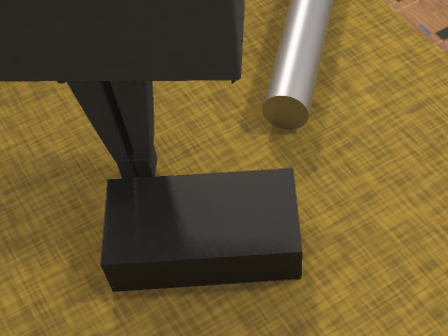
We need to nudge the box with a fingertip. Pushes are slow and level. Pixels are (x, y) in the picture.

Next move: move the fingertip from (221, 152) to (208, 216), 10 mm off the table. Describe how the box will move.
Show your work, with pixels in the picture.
In the picture, it goes mostly down.
The center of mass is at (204, 229).
The push's line passes through the center of mass.
Pushing down, through the center of mass, slides it with almost no turn.
Answer: It slides along with almost no turn.
